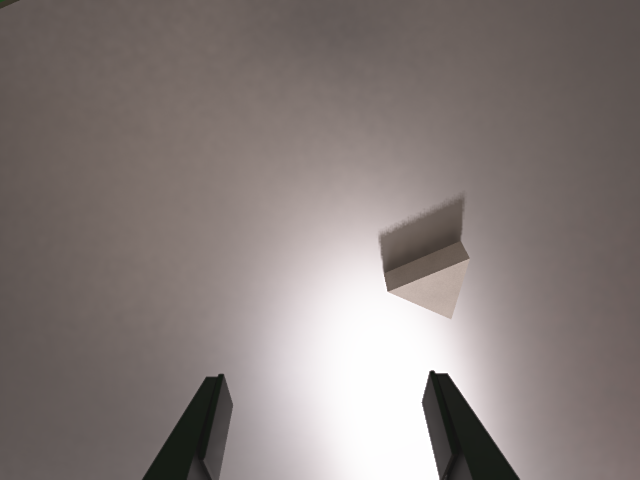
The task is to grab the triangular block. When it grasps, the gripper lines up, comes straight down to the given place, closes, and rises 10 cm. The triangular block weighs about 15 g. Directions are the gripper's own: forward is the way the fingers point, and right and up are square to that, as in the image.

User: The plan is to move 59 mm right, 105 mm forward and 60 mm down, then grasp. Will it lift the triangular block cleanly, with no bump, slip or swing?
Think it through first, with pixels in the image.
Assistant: Open fingertips: (380, 281) and (469, 280)
Their height above the table: 10 mm
Way in: clear.
The fingers overlap it by 5 mm from their tips.
Width at the pads: 41 mm
Once gripped, the pads press on it head-on.
Weight: about 15 g
Center of mass: (432, 281), 6 mm horizontally from the middle of where it's gripped
The pads can hold that.
Answer: Yes

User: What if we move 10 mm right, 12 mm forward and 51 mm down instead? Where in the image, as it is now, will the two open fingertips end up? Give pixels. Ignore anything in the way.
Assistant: (283, 435) and (423, 433)
